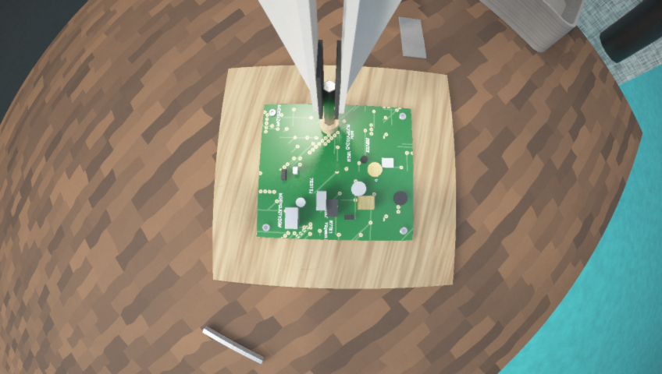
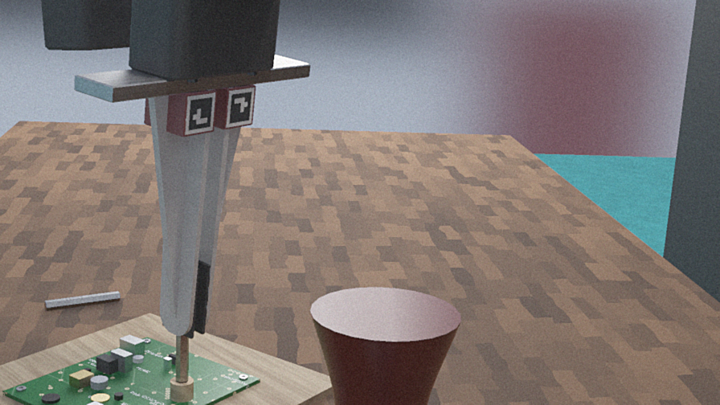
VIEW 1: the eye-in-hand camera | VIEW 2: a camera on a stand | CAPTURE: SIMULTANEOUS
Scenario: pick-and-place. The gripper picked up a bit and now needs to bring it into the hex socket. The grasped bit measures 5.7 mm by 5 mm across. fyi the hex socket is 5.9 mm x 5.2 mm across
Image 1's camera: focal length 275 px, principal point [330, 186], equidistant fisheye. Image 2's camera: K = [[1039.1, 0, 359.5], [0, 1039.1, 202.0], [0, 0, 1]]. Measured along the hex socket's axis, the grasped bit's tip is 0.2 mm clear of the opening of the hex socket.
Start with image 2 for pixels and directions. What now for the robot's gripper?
It's lined up and straight, so push it straight in.
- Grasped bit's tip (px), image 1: [329, 120]
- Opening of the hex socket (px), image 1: [329, 120]
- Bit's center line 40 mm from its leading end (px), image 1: [329, 86]
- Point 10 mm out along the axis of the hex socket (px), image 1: [329, 113]
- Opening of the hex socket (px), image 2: [181, 380]
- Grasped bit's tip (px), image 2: [182, 380]
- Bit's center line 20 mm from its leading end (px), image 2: [182, 337]
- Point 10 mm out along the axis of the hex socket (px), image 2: [182, 359]
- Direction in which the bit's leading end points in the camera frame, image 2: [-0.05, 0.97, 0.25]
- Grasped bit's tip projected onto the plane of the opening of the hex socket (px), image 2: [182, 380]
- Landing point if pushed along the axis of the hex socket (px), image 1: [329, 120]
